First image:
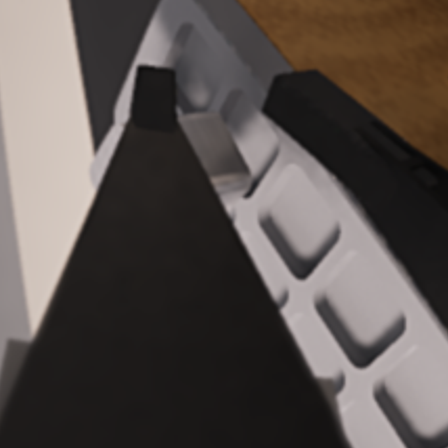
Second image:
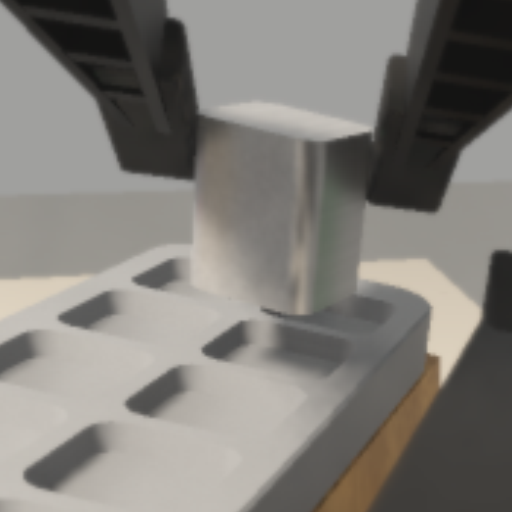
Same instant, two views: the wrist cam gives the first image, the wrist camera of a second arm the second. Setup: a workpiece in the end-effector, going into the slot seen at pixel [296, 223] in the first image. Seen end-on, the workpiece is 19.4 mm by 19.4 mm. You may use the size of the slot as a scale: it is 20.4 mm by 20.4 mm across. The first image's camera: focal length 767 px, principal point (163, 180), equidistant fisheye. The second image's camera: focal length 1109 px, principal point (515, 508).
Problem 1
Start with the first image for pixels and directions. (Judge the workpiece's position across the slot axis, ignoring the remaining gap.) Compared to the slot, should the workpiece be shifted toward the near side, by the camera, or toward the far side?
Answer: Toward the near side, 9.1 mm.

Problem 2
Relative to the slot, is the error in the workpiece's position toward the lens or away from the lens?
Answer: Away from the lens

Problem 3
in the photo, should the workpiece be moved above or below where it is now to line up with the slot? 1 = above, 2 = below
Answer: 2

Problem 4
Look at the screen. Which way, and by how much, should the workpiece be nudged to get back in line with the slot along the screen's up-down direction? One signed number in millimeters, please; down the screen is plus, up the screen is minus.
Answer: +15.7 mm

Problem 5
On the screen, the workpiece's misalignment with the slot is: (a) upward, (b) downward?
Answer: (a) upward

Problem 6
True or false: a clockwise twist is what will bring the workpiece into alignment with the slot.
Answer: False

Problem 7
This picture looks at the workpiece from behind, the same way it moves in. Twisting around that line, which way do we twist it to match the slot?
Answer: Counterclockwise.

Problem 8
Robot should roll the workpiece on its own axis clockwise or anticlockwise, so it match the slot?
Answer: anticlockwise

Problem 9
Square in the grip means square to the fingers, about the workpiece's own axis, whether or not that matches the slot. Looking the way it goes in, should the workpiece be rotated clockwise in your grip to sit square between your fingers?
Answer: No

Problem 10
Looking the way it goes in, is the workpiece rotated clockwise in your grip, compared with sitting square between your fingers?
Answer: Yes

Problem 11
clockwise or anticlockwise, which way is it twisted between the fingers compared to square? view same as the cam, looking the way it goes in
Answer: clockwise
